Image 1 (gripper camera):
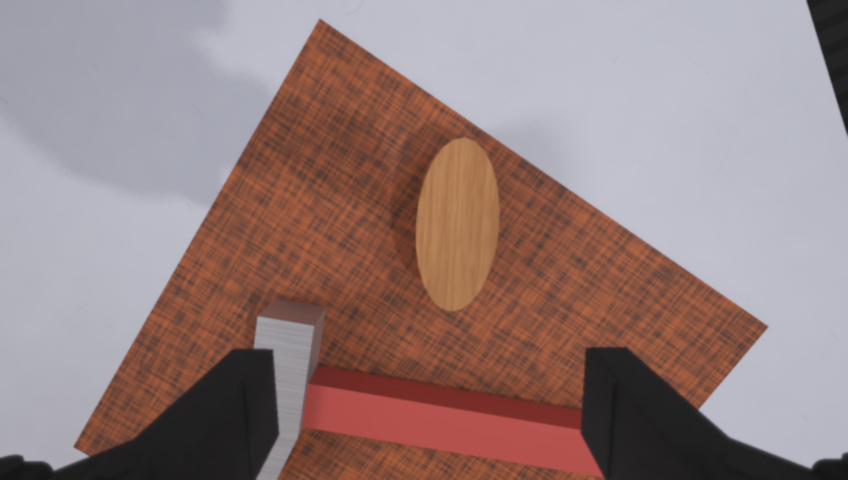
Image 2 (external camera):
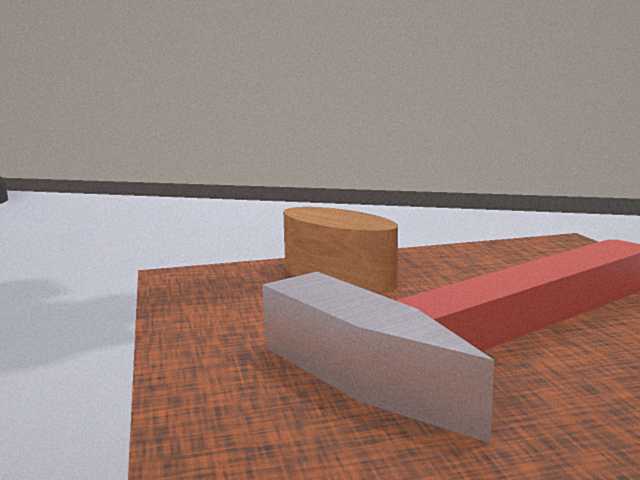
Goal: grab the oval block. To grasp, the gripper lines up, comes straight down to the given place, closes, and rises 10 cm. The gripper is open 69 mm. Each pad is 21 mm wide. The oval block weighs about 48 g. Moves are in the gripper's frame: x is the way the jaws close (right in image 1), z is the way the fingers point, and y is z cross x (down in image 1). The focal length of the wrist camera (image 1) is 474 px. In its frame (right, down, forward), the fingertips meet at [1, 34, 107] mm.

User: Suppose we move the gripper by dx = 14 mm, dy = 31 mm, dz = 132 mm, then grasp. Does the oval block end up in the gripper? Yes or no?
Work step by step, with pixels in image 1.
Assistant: Open fingertips: [389, 318] and [524, 317]
Their height above the table: 18 mm
Way in: clear.
The fingers overlap it by 15 mm from their tips.
They only catch its edge, so the first finger pushes it aside.
Answer: No
